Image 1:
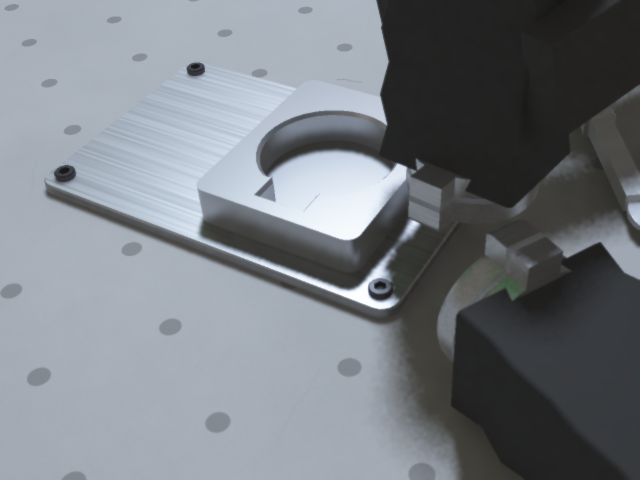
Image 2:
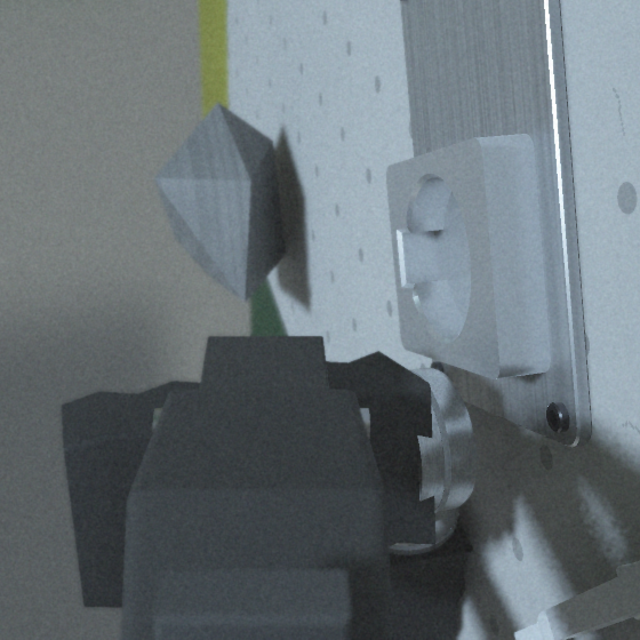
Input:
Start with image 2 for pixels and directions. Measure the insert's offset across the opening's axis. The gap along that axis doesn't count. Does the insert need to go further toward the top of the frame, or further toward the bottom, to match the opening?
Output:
Further toward the top
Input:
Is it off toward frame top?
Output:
No
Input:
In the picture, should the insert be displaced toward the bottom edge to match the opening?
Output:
No
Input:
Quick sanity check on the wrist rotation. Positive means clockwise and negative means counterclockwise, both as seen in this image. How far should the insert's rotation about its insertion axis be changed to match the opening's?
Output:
-7.9°
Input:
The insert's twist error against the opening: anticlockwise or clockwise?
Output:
The twist error is clockwise.
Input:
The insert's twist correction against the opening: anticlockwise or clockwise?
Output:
The twist correction is anticlockwise.
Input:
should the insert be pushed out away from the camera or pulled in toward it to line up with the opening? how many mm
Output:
pulled in toward the camera, 5.3 mm
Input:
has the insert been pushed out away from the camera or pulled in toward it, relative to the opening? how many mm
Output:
pushed out away from the camera, 5.3 mm
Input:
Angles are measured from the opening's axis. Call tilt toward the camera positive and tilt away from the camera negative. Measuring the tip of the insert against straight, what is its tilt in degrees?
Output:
-3.5°
